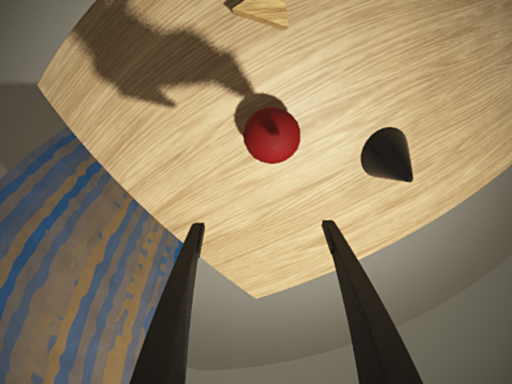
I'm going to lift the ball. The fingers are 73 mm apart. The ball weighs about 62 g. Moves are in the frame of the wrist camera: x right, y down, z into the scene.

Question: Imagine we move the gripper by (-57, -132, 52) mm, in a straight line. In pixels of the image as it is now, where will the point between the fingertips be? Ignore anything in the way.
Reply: (200, 72)

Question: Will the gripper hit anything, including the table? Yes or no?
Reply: No

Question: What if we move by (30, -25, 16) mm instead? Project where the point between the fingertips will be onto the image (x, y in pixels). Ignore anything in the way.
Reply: (306, 184)

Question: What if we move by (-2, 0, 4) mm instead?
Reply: (261, 223)

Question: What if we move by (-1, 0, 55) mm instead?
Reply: (261, 215)

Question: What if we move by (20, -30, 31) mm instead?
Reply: (289, 178)

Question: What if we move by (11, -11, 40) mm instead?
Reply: (276, 202)

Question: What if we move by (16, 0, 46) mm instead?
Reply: (282, 216)

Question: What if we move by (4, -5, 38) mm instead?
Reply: (268, 211)

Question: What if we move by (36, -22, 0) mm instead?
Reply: (322, 188)
